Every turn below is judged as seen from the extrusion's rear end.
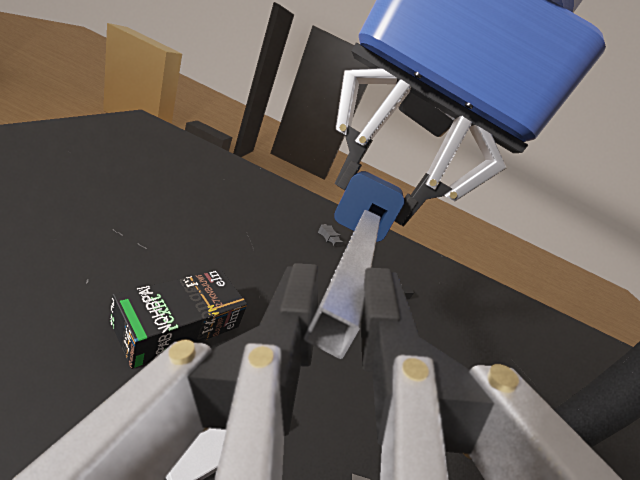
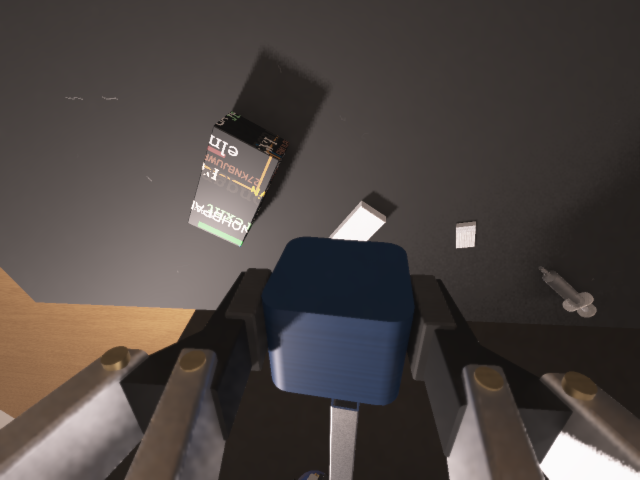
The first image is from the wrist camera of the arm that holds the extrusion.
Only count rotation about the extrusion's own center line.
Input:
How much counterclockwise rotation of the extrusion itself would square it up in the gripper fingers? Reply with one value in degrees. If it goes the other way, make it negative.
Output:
22.0
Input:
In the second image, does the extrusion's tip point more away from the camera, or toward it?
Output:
Toward
